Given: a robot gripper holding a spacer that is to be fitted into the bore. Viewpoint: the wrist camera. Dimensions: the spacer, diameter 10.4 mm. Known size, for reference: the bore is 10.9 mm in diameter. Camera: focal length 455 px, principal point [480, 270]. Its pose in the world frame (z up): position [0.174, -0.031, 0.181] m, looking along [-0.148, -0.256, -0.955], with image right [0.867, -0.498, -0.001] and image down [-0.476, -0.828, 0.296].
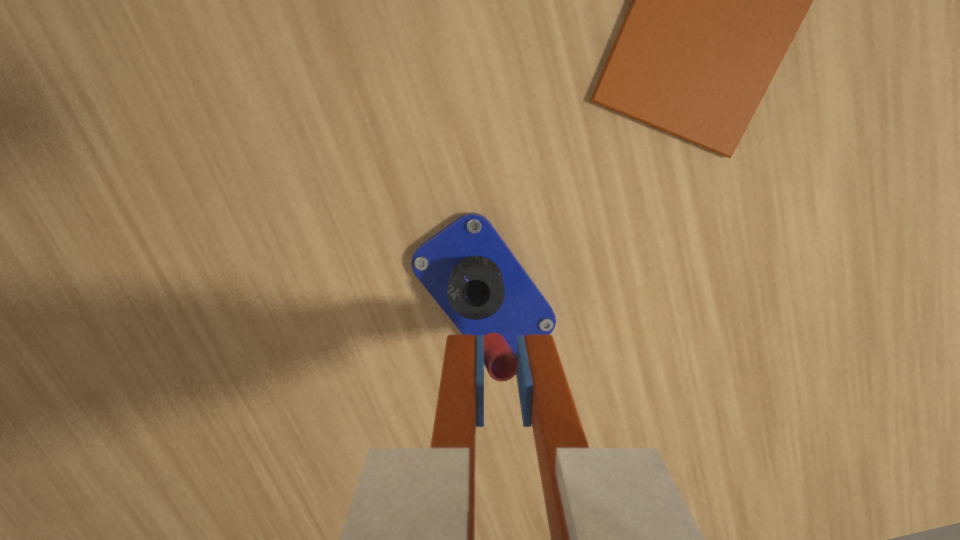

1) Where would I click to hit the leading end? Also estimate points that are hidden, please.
[492, 346]
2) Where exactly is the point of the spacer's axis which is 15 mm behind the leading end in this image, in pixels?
[502, 364]
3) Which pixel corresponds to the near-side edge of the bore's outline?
[475, 279]
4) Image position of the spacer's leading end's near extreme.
[491, 332]
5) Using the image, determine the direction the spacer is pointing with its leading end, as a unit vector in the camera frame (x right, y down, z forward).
[-0.19, -0.22, 0.96]
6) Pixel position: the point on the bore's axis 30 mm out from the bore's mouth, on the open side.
[475, 326]
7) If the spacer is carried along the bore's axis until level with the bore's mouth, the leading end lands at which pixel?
[491, 329]
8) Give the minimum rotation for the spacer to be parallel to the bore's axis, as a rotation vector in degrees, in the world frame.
[-2, -11, 0]
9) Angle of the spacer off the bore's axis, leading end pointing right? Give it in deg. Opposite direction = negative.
-11
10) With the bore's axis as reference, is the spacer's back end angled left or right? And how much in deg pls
right, 11°
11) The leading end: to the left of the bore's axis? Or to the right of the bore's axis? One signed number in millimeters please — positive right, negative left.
5.6
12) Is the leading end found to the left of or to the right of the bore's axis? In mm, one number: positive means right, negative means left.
5.6
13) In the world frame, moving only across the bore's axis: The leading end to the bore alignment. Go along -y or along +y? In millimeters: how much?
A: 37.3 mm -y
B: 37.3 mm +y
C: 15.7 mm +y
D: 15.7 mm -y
C
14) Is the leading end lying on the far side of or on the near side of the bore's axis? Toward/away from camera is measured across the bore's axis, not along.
far side
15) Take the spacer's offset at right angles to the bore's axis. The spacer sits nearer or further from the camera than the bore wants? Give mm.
Further, 14.8 mm.
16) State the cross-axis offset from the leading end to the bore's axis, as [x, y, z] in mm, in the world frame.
[2.2, 15.7, 0.0]
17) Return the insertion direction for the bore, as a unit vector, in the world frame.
[0.00, 0.00, -1.00]
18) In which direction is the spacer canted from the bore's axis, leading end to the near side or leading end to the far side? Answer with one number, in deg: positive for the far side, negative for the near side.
4
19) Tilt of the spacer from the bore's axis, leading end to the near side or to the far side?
far side
